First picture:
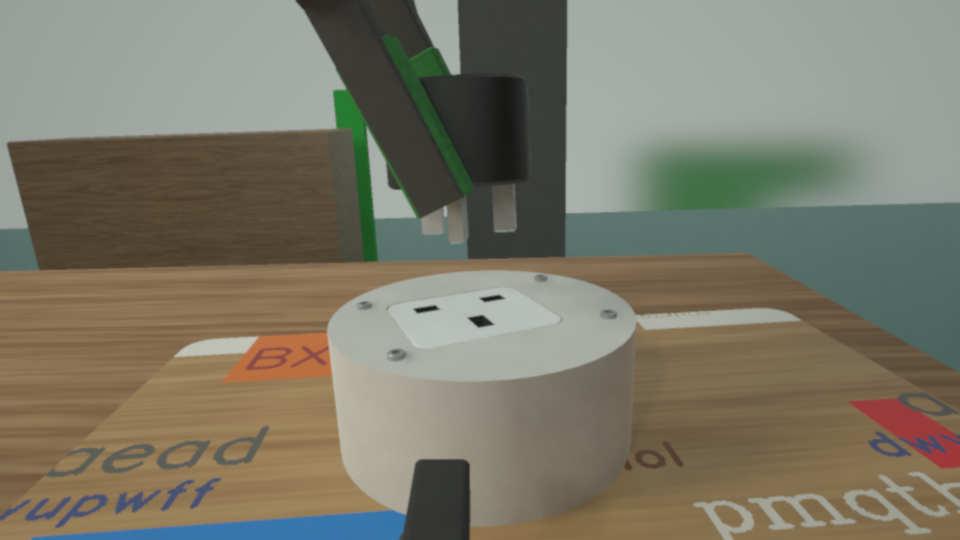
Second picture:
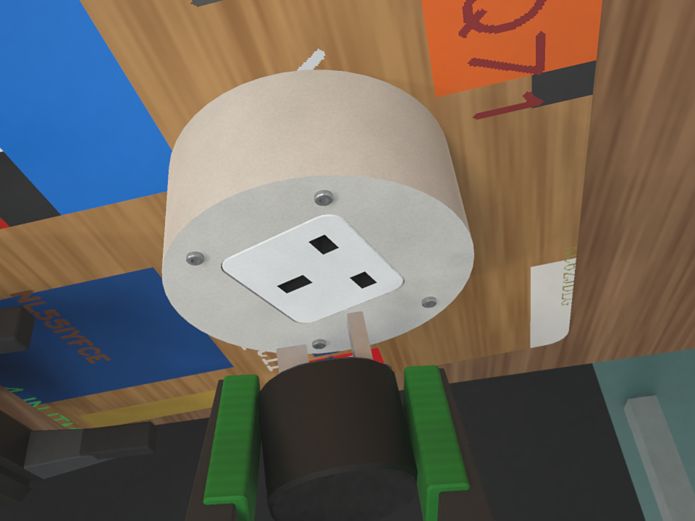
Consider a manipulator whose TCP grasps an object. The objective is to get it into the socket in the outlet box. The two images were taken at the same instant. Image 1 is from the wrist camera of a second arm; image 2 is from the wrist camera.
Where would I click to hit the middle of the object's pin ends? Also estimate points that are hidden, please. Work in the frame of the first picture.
[463, 237]
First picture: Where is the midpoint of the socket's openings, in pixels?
[471, 313]
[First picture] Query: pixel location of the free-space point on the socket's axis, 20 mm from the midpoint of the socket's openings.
[468, 248]
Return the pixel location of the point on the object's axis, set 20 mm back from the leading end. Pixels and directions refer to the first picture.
[459, 166]
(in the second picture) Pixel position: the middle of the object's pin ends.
[319, 345]
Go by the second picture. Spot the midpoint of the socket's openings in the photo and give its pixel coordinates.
[316, 275]
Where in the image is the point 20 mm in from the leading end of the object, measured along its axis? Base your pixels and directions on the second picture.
[330, 413]
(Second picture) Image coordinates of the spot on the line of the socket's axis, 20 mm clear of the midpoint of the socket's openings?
[321, 335]
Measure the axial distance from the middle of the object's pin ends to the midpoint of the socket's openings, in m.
0.0234
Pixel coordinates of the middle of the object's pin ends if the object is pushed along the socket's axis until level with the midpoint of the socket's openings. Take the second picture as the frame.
[313, 273]
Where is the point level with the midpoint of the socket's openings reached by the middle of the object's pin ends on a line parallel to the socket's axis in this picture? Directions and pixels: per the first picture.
[467, 313]
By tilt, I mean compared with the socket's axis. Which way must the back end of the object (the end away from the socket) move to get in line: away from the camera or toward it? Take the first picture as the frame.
Toward it
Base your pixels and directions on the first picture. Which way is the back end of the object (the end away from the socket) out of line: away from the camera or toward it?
Away from the camera
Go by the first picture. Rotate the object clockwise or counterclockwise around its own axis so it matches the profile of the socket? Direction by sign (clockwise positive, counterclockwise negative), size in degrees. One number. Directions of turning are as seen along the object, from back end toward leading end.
-30
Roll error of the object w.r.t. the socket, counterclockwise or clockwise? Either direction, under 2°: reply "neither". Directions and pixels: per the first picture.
clockwise
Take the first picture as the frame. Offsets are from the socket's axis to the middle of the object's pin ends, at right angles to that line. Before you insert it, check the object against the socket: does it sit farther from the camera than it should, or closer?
Closer
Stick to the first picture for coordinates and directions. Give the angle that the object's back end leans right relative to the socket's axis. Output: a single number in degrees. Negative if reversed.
-1
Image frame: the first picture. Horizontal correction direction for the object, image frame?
right
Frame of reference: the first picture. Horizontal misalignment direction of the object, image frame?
left
